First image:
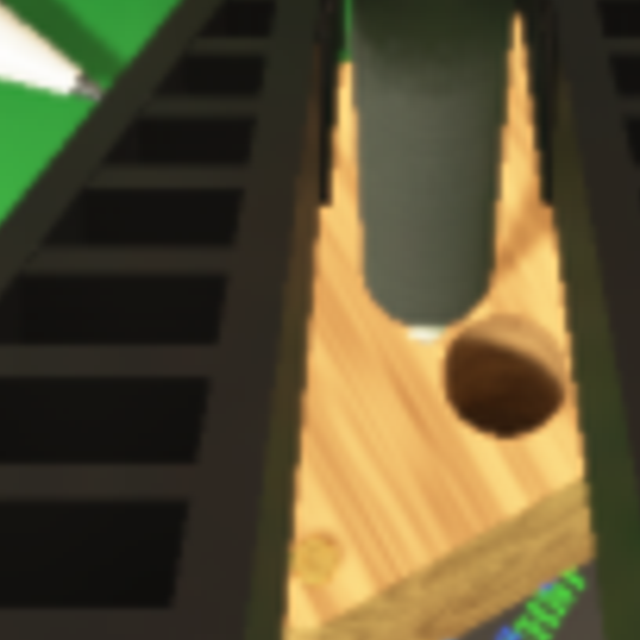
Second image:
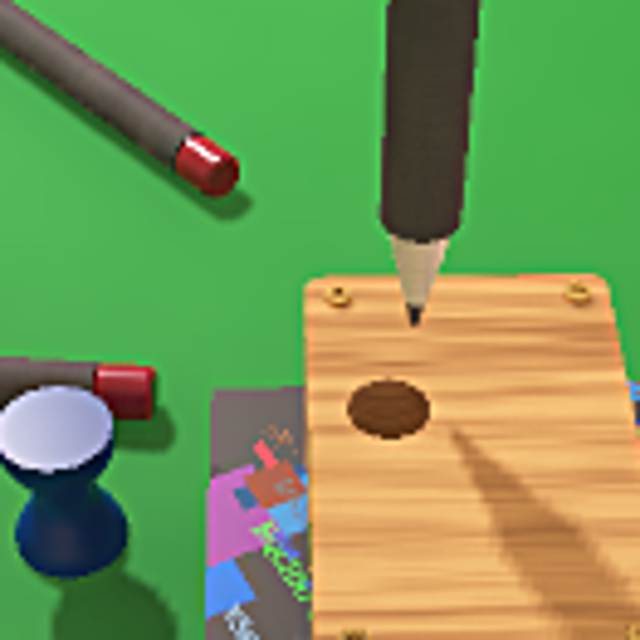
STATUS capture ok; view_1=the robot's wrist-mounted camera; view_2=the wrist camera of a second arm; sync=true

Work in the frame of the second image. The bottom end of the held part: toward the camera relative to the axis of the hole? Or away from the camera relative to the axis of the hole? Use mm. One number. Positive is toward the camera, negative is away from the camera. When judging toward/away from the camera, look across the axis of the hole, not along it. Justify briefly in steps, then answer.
The second image: leading end at (414, 323), hole at (388, 408)
The first image: leading end at (427, 340), hole at (505, 375)
Let g be the gap along the axis, d the offset away from the second image's camera, and s the offset to the right in the second image
s ≈ 3.2 mm
In the second image it looks 13.3 mm out along the axis: 0.7 g + 0.71 d - 0.01 s = 13.3
In the first image it looks -8.0 mm across the axis (right is positive): -0.86 d - 0.51 s = -8.0
Solving: g = 11.5 mm, d = 7.4 mm
Final answer: -7.4
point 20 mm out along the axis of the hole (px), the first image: (512, 311)
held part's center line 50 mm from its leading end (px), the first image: (429, 143)
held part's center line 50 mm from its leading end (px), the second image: (431, 44)
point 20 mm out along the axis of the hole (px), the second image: (393, 314)
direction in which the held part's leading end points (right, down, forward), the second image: [-0.01, 0.65, 0.76]
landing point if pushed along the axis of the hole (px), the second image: (410, 377)
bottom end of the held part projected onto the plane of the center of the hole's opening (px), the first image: (426, 375)
